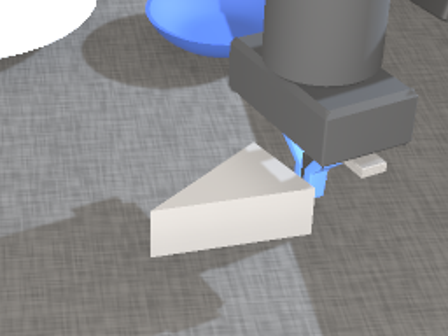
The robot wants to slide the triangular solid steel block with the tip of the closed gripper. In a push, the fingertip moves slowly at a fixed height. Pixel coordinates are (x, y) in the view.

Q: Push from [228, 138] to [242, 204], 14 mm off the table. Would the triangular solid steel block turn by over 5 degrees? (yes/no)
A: yes
